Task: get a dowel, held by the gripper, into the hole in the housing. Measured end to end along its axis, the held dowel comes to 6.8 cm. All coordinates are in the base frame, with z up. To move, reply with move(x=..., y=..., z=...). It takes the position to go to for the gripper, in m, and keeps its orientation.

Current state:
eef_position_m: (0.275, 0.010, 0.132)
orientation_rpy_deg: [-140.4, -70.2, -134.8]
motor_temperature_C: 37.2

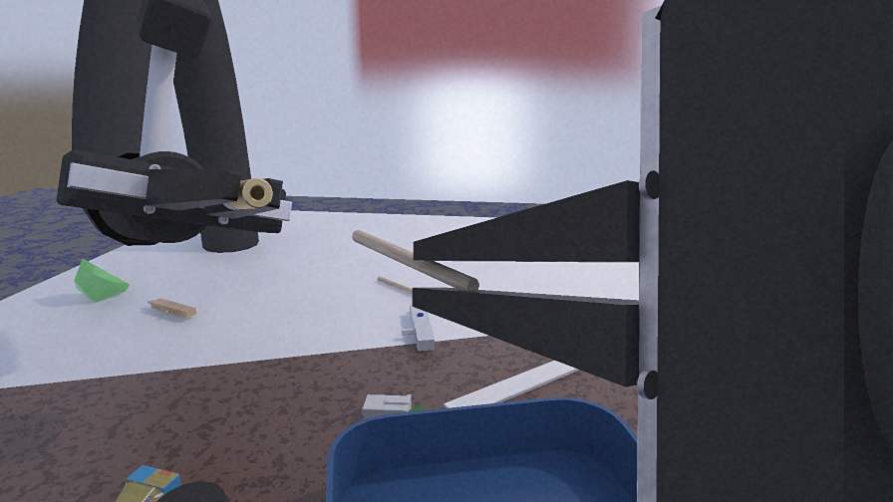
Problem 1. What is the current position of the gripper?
(0.275, 0.010, 0.132)
